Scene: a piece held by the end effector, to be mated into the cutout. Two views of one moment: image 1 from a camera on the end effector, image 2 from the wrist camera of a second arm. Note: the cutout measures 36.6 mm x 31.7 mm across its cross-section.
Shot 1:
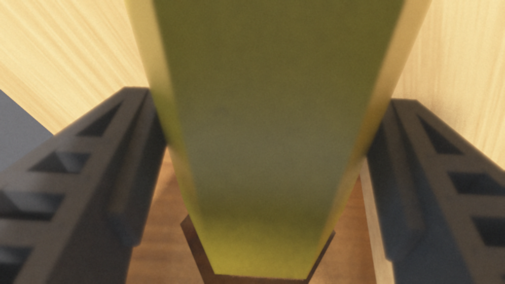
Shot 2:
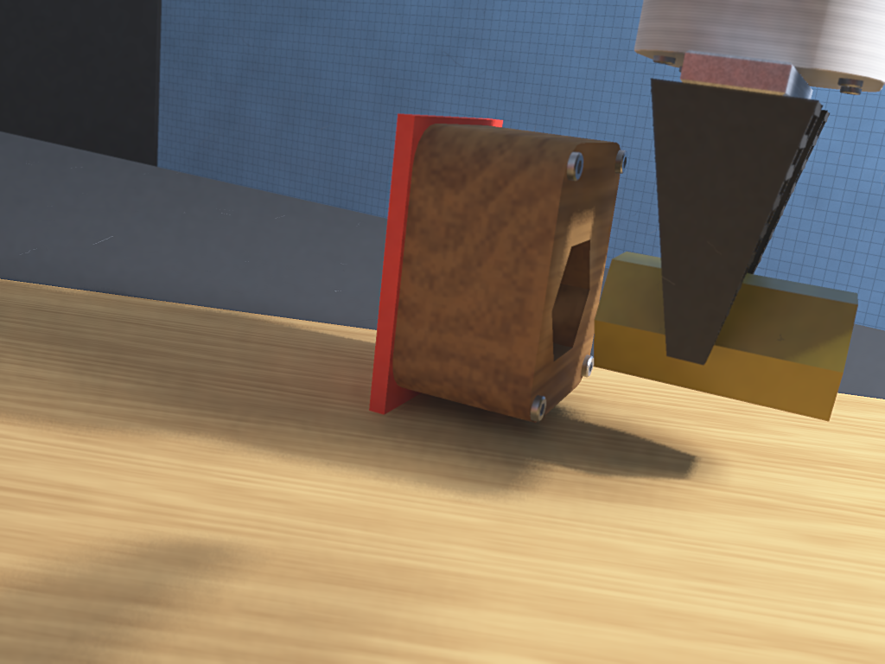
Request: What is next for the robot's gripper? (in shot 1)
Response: Shift the piece 1.0 mm left. Then guide it straight in.
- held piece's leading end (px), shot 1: (263, 206)
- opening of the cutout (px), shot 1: (257, 228)
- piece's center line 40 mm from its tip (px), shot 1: (271, 48)
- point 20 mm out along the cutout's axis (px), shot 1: (259, 182)
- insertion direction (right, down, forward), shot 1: [-0.01, 0.62, 0.78]
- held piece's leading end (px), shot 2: (610, 308)
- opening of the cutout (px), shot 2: (572, 299)
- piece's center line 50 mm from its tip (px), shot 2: (807, 348)
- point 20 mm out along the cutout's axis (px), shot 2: (644, 314)
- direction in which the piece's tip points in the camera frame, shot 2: [-0.90, -0.21, 0.37]
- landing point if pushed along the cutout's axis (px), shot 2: (571, 300)
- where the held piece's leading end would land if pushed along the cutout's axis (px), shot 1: (261, 228)
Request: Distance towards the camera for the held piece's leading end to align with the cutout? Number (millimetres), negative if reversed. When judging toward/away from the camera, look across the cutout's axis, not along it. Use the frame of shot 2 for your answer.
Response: -1.0
